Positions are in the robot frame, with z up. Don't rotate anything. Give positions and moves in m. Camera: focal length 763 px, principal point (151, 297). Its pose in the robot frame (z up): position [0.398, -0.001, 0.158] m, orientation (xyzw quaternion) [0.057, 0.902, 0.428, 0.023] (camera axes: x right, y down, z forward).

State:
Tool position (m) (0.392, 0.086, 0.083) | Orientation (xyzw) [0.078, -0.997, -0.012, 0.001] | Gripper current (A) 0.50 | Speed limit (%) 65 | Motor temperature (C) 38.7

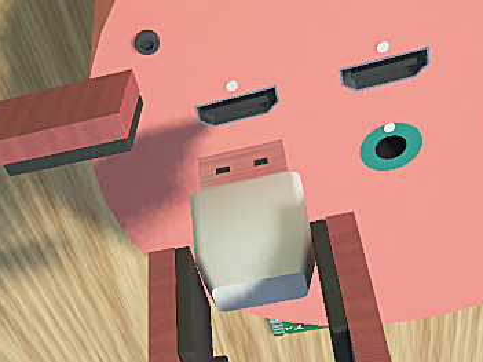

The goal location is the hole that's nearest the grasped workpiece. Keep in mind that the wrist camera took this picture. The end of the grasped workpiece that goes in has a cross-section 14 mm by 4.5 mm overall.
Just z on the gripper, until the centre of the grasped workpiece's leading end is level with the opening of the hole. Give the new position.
(0.392, 0.086, 0.065)
